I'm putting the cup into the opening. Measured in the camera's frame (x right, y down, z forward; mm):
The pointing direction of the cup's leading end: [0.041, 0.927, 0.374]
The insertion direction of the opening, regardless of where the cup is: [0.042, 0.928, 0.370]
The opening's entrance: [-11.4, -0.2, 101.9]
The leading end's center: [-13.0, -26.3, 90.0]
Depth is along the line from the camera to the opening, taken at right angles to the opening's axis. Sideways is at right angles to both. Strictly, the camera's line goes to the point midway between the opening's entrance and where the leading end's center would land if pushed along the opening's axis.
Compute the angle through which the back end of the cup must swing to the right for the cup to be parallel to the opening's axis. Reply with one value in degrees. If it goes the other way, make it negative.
0

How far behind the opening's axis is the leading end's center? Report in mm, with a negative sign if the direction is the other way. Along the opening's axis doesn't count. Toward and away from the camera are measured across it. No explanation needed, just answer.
-1.3

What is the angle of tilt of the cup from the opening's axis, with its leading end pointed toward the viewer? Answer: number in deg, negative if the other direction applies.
0

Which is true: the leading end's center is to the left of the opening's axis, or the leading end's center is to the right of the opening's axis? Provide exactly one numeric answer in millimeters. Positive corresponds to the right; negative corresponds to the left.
-0.6
